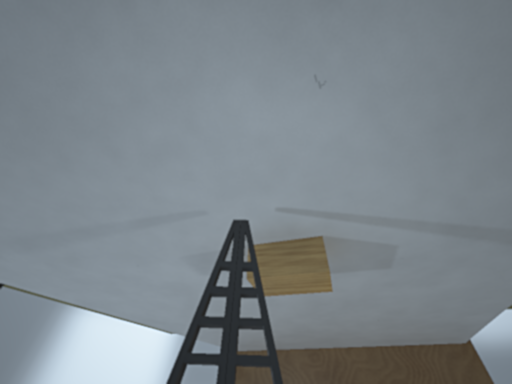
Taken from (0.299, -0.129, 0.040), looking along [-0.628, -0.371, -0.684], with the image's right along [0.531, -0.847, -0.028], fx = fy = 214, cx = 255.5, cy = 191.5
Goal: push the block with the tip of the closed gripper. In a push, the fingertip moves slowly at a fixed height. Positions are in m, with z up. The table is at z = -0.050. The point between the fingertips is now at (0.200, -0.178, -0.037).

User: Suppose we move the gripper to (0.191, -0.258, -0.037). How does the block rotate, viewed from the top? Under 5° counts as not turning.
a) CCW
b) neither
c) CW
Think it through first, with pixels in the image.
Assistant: The push goes from (241, 221) to (323, 260).
In the image, it goes mostly right.
The center of mass is at (290, 268).
The push's line passes above the center of mass.
Pushing right, above the center of mass, turns it clockwise.
Answer: c
